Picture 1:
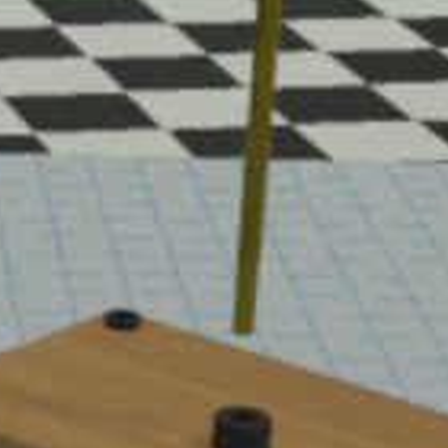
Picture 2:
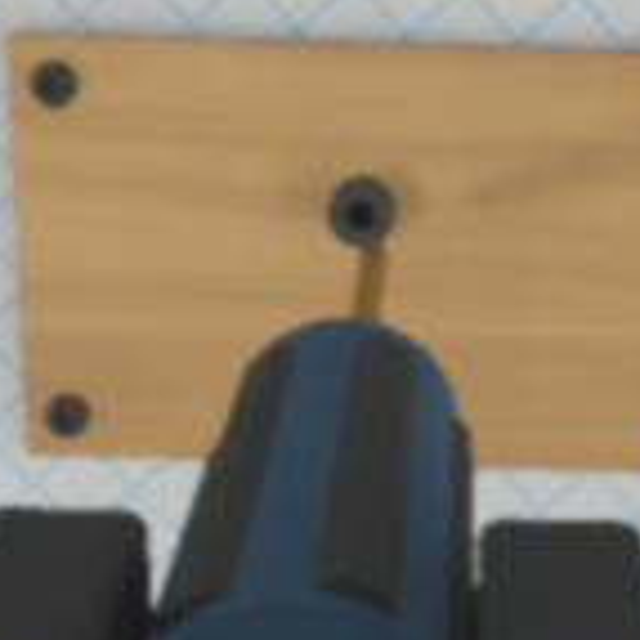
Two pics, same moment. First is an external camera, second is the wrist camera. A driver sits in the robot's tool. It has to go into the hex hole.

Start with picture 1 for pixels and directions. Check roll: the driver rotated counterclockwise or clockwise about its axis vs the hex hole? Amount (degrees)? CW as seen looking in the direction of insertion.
Unclear from this view: somewhere between 26 deg clockwise and 11 deg counterclockwise. A closer look or another angle would help.
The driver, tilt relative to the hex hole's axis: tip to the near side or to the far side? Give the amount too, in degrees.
3 deg to the near side
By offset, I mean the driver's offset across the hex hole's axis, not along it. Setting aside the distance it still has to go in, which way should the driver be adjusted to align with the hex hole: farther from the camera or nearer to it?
Nearer
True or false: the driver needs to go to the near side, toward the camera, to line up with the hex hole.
True
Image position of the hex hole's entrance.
[242, 415]
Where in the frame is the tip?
[242, 332]
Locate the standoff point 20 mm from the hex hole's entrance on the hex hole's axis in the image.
[252, 273]
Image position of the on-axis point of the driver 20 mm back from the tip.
[254, 187]
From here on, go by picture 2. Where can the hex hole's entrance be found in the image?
[360, 216]
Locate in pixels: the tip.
[375, 253]
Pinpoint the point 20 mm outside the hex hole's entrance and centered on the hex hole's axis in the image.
[348, 250]
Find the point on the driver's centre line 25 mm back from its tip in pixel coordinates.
[365, 314]
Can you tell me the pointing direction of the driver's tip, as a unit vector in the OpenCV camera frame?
[-0.01, -0.37, 0.93]
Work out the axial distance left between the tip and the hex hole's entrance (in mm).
10.6
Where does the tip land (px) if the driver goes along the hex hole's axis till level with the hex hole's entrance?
[380, 235]
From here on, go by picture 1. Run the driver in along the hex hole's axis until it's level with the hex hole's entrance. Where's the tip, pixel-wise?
[237, 406]
